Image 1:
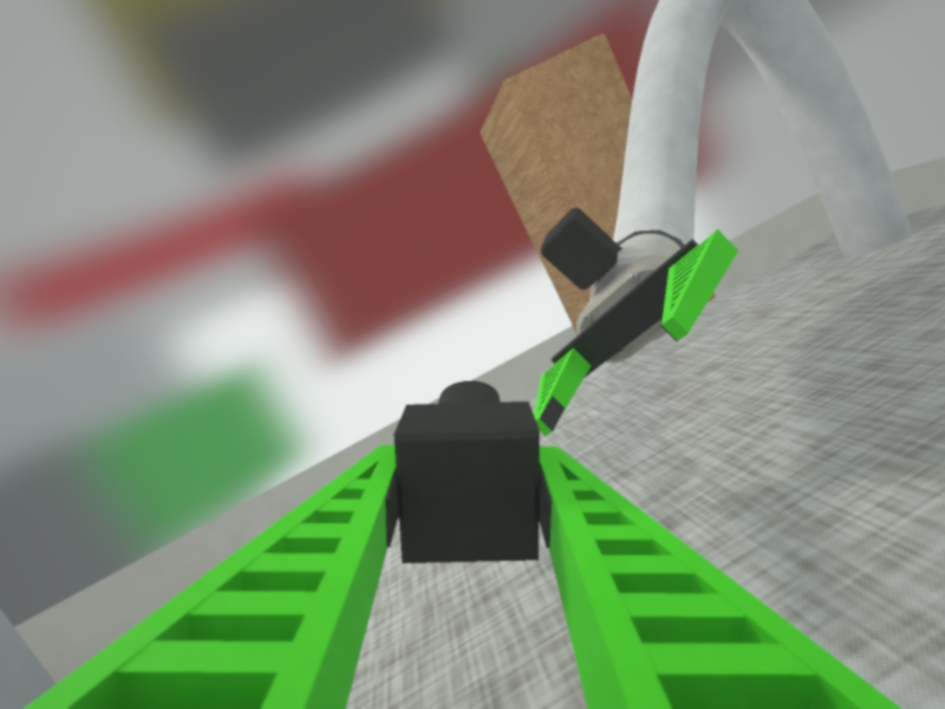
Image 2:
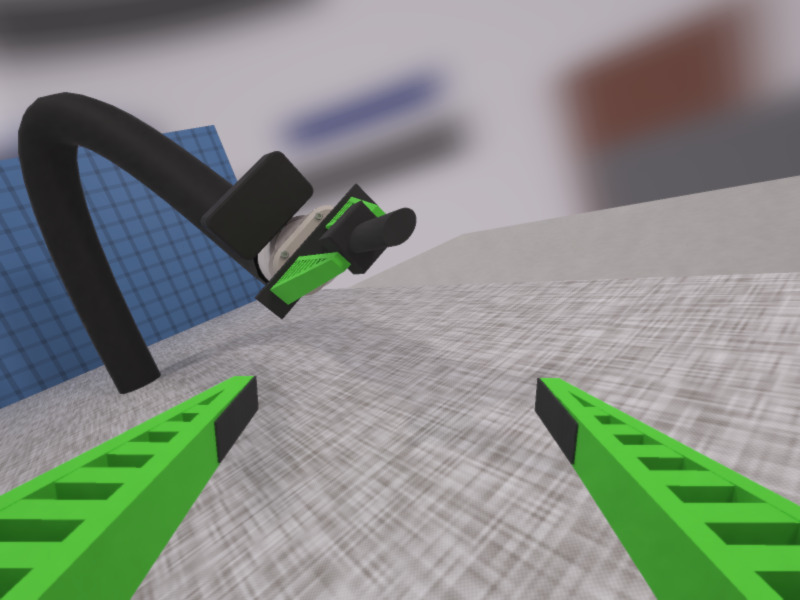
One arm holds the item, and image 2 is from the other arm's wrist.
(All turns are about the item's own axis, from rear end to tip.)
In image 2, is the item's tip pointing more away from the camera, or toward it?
toward
